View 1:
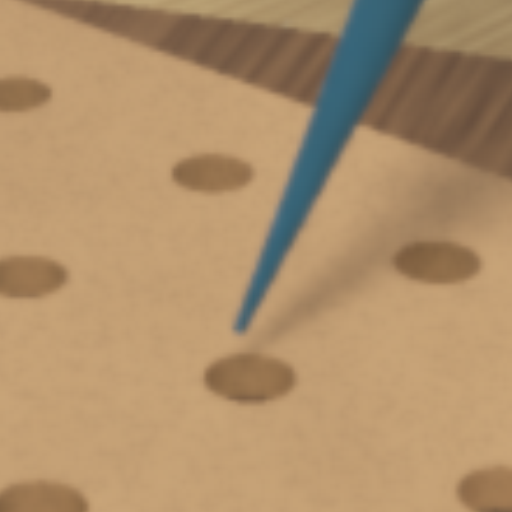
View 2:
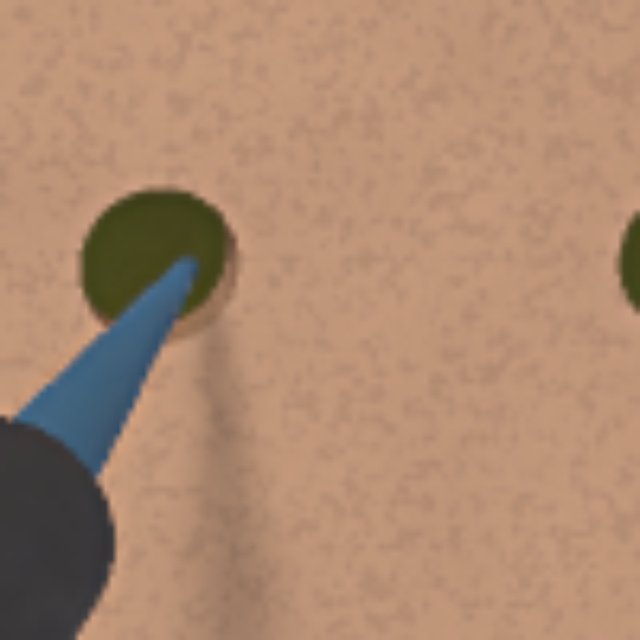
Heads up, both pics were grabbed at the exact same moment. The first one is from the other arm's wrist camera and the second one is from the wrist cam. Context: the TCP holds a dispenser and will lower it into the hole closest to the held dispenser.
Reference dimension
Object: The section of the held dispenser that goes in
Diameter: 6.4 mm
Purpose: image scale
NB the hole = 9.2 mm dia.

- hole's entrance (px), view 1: (249,377)
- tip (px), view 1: (239,329)
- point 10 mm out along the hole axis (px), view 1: (254,289)
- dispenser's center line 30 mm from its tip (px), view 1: (352,80)
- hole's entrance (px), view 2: (159,267)
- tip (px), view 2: (187,268)
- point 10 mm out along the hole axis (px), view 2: (182,302)
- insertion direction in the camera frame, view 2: [0.03, -0.31, 0.95]
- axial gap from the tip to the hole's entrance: 5.7 mm
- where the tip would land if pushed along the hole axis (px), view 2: (174,249)
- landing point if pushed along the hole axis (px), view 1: (236,378)
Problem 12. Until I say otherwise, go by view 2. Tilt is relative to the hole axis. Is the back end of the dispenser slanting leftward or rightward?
It slants leftward.
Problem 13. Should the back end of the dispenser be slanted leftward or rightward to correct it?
It should be slanted rightward.
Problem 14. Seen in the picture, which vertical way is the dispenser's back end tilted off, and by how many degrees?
Down, 5°
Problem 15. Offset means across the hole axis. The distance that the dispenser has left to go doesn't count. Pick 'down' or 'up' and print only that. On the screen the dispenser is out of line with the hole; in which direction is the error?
up
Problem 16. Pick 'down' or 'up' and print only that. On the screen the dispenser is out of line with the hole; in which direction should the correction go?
down
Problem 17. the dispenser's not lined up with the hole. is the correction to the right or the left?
to the left
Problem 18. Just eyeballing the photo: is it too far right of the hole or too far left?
It's too far right.
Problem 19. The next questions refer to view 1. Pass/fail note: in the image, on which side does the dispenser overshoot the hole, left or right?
Left
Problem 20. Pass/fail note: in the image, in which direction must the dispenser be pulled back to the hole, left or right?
Right
